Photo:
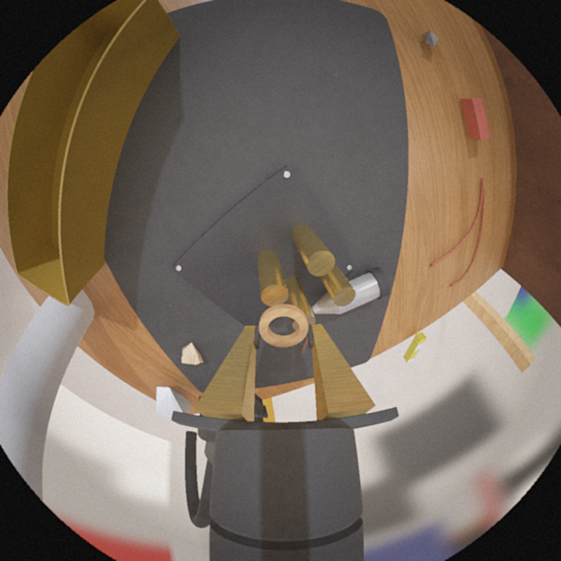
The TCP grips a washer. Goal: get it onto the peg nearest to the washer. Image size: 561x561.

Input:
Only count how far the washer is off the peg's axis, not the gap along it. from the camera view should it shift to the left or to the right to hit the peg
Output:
to the left

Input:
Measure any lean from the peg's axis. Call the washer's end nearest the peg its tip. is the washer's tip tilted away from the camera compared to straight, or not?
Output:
yes

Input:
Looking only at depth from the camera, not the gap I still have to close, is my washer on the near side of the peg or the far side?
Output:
It's on the far side.

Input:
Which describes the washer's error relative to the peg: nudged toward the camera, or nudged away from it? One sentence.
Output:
It's nudged away from the camera.

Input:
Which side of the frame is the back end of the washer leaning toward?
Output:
Left

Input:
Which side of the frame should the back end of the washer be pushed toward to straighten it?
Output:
Right

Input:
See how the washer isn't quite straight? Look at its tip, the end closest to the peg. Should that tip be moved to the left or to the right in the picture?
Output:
Left
